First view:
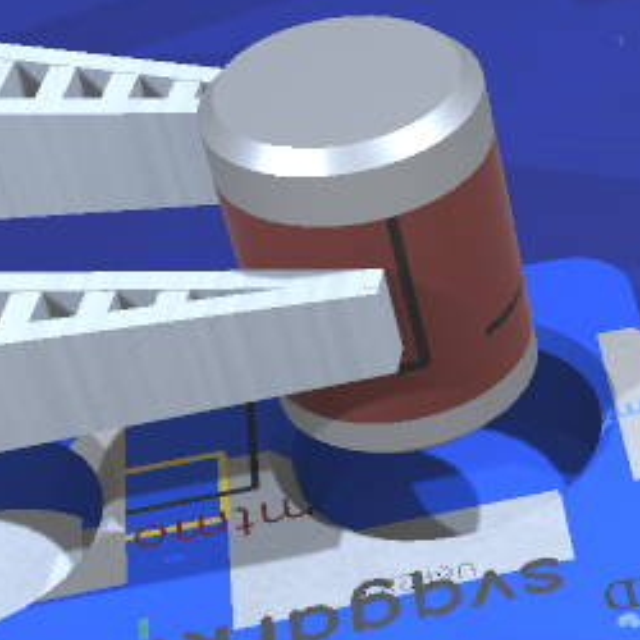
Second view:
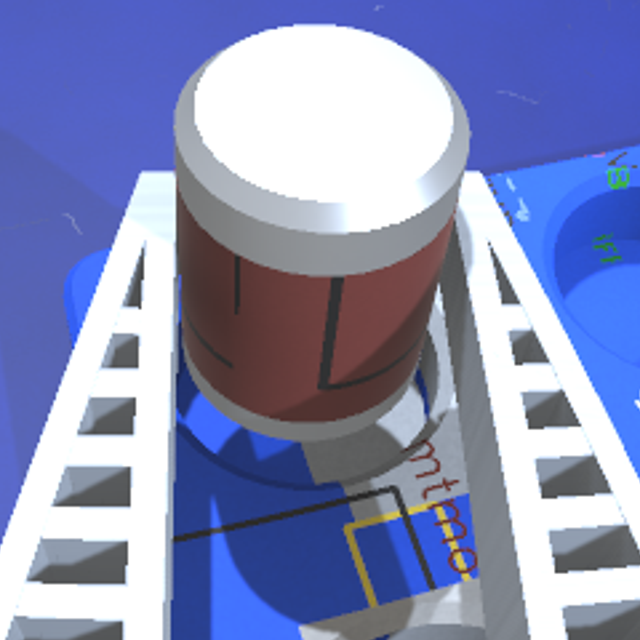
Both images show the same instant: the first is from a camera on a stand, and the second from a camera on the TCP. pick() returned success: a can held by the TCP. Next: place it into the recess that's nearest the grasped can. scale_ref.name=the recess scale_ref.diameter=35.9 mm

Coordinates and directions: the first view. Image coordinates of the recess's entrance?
(445,422)
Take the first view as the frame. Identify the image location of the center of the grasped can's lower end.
(412,380)
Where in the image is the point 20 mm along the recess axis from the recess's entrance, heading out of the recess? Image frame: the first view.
(412,286)
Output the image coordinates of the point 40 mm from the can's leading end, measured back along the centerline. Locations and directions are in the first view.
(338,85)
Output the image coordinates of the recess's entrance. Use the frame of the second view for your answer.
(305,354)
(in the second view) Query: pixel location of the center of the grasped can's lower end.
(301,347)
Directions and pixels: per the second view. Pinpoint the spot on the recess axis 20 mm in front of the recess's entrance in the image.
(314,257)
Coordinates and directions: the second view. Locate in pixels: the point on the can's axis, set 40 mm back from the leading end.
(323,111)
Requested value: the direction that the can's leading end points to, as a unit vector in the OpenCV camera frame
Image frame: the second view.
[0.00, 0.71, 0.71]
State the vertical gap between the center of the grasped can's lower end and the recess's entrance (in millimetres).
5.8 mm
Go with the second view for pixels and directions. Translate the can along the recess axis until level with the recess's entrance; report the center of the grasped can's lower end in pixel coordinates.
(298,373)
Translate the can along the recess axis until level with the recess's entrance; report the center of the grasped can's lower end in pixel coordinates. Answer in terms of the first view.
(421,418)
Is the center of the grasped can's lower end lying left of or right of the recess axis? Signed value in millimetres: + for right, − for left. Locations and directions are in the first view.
-2.5
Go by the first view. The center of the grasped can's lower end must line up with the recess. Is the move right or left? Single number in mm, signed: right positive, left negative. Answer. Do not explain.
2.5
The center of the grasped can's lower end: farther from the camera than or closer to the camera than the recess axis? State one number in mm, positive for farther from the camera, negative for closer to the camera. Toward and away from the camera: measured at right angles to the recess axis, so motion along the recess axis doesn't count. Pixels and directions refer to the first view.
1.8
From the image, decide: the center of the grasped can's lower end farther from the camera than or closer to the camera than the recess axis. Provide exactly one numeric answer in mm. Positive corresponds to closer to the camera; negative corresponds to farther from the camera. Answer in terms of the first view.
-1.8
